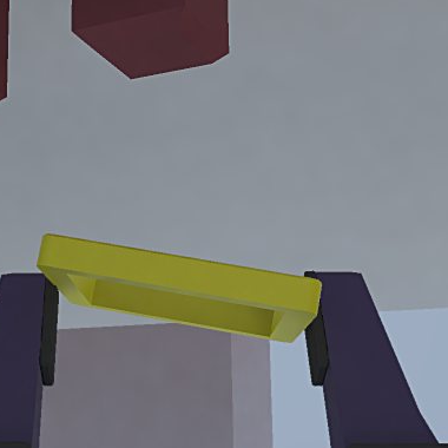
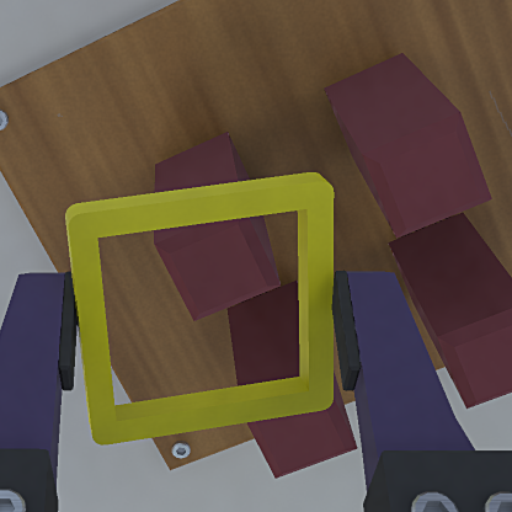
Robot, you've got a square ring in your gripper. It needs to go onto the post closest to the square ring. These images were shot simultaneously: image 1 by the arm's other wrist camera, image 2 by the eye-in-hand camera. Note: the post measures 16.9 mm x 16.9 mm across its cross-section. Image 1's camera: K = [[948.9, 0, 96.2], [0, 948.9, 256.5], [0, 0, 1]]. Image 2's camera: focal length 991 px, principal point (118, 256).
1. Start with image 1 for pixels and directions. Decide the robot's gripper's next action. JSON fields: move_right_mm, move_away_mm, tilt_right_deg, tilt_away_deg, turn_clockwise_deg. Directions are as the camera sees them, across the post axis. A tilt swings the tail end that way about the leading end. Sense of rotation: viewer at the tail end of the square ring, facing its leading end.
{"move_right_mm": -3.9, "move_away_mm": -9.0, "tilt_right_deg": 11, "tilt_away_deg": -1, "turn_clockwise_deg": -21}

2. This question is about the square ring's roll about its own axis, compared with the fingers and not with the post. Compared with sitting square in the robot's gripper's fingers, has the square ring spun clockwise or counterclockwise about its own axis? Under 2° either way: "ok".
Counterclockwise
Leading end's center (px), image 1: (182, 279)
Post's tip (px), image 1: (152, 55)
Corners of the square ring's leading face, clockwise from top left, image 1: (40, 231), (324, 279), (295, 317), (76, 278)
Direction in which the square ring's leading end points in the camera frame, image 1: [0.19, -0.97, 0.17]
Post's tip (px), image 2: (218, 269)
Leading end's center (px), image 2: (202, 305)
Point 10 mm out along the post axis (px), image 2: (221, 295)
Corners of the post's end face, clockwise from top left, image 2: (169, 253), (237, 224), (267, 285), (199, 313)
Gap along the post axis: 31 mm
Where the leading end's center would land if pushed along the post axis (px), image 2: (195, 223)
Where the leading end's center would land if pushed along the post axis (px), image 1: (179, 79)

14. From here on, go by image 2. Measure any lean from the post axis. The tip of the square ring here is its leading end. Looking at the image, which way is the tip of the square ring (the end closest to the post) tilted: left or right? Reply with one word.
left
